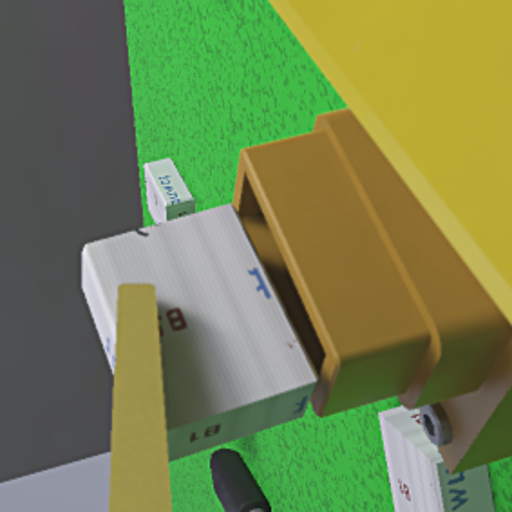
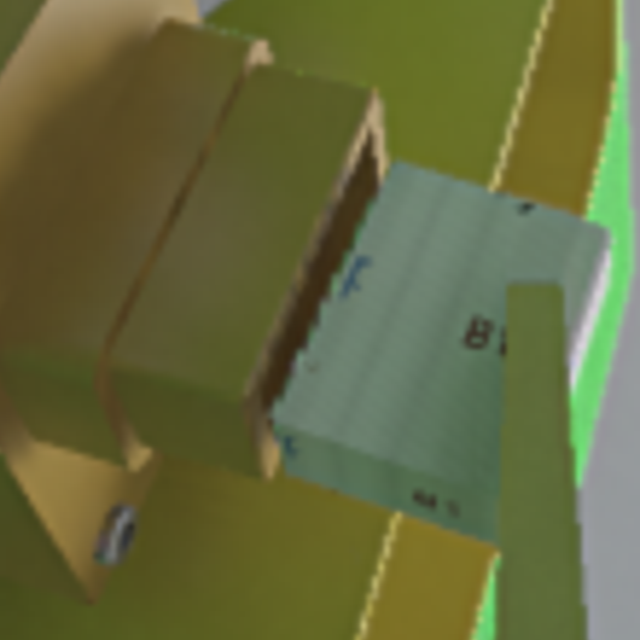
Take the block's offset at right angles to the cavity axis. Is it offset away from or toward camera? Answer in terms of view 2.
Toward
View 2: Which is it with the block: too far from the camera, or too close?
Too close to the camera, 1.8 mm.
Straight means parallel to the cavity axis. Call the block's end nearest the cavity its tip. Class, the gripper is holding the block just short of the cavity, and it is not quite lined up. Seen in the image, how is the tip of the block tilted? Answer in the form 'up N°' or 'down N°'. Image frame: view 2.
up 3°
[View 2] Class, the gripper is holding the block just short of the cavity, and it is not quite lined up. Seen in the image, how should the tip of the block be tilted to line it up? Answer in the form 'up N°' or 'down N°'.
down 3°
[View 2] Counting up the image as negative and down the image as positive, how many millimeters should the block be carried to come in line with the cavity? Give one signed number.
-2.1 mm
